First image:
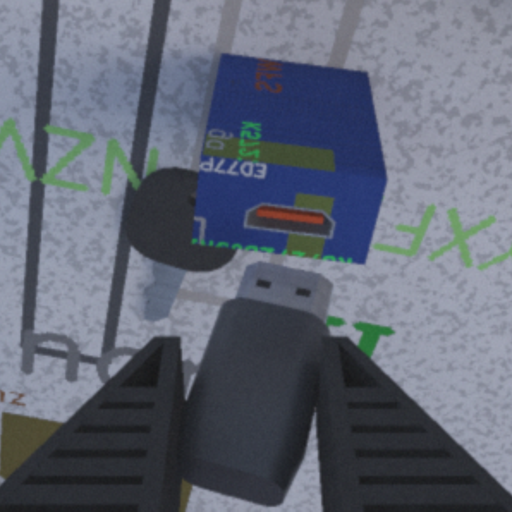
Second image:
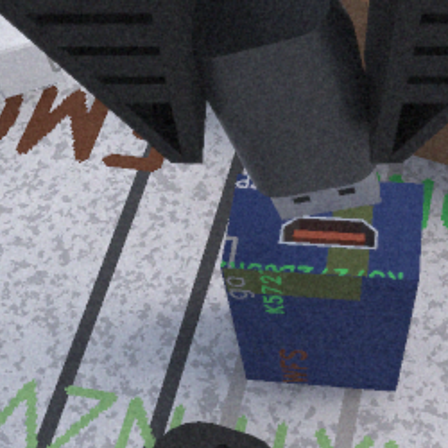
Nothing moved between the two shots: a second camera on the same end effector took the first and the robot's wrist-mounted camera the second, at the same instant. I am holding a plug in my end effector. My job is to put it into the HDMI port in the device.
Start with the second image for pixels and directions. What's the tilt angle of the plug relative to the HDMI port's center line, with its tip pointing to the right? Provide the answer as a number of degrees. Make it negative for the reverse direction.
12
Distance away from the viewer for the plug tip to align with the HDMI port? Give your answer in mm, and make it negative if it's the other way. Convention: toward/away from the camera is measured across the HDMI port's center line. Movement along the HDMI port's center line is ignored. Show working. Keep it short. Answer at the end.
The second image: tip at (330,198), HDMI port at (329,232)
The first image: tip at (289,275), HDMI port at (290,219)
Let g be the gap along the axis, d the offset away from the second image's camera, and s the offset to the right in the second image
s ≈ 0.1 mm
In the second image it looks 4.6 mm out along the axis: 0.63 g + 0.77 d = 4.6
In the first image it looks 8.6 mm out along the axis: 0.63 g - 0.78 d + 0.04 s = 8.6
Solving: g = 10.5 mm, d = -2.6 mm
Final answer: 2.6
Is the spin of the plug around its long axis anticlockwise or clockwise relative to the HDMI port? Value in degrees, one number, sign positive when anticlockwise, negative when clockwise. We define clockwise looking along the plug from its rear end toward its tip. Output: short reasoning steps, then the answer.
Across its tip, its midline runs from (282,206) to (379,189)
Matched to the HDMI port, that would run from (282,201) to (379,194)
So it's rolled about 7° anticlockwise
Final answer: 7
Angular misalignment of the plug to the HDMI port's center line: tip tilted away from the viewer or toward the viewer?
away
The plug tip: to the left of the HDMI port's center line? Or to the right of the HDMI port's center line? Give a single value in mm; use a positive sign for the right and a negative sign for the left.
0.1
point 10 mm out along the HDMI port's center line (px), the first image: (289,260)
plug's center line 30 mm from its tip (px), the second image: (266,32)
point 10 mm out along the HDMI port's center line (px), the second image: (329,185)
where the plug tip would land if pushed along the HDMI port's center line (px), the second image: (329,245)
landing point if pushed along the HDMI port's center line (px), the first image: (290,232)
